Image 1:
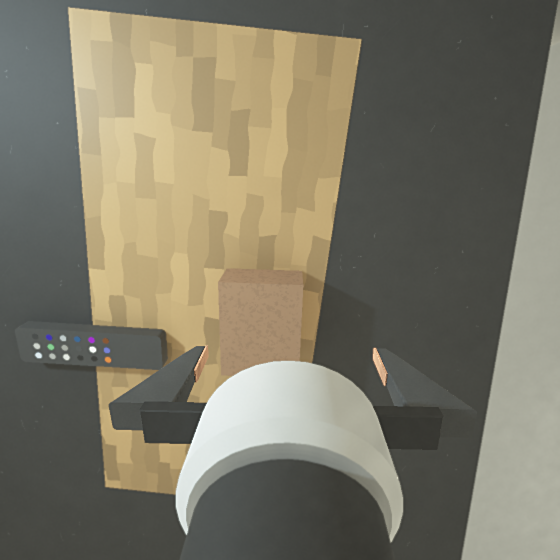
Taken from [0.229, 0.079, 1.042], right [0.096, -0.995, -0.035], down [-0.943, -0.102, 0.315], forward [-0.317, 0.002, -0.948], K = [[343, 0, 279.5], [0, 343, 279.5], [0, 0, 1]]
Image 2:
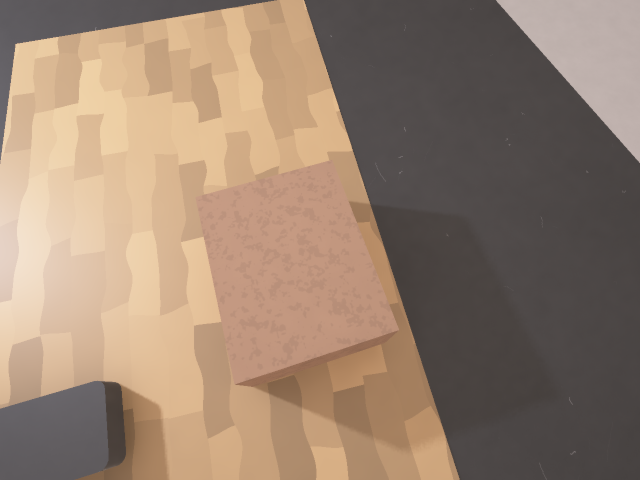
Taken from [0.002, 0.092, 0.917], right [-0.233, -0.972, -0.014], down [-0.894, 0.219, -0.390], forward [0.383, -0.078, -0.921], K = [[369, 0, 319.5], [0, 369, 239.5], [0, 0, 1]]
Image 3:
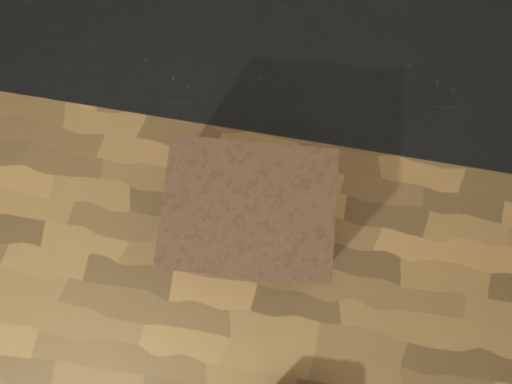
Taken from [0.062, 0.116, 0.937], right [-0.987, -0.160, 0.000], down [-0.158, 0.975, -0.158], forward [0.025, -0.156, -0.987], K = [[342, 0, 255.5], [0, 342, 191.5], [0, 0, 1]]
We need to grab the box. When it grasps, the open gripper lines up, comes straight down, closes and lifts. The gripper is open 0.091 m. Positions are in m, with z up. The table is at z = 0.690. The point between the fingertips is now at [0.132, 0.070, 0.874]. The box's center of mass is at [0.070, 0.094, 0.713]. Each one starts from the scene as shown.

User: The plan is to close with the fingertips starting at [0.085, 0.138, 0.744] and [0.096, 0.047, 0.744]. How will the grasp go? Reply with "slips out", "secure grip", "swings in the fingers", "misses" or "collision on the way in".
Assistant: misses

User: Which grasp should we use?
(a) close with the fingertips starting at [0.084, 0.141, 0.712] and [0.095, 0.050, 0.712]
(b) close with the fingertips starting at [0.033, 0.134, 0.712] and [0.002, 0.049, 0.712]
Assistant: (a)

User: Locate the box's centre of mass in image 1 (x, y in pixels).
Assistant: [262, 322]

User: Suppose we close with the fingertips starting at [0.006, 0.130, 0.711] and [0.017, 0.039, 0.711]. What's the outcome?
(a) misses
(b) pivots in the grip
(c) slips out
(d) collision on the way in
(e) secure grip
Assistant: a

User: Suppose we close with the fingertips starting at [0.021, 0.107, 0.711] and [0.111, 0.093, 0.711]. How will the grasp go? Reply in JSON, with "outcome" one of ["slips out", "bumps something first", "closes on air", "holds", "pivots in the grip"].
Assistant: {"outcome": "bumps something first"}

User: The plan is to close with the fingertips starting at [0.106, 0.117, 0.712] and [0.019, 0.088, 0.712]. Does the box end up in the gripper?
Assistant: No
